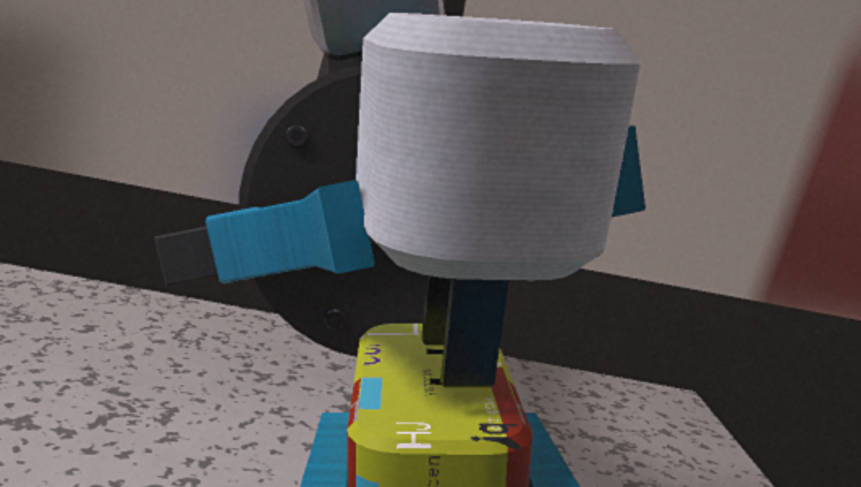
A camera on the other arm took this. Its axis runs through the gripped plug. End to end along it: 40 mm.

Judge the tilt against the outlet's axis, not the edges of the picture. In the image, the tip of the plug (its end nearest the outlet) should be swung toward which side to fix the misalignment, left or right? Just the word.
right
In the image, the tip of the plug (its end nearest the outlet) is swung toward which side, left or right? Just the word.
left
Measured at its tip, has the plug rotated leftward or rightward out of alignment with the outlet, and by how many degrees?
Leftward, 4°
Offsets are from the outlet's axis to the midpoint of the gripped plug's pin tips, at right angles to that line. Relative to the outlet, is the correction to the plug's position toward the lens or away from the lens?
Away from the lens
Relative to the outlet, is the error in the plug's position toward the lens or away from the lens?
Toward the lens
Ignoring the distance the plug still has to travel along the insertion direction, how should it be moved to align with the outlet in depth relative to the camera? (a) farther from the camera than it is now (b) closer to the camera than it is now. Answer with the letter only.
a
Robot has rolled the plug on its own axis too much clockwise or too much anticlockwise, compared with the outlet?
anticlockwise
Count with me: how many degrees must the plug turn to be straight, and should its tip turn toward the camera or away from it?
5 degrees, toward the camera.
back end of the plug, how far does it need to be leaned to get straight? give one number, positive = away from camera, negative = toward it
+5°
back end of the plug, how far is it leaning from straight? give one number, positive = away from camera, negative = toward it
-5°
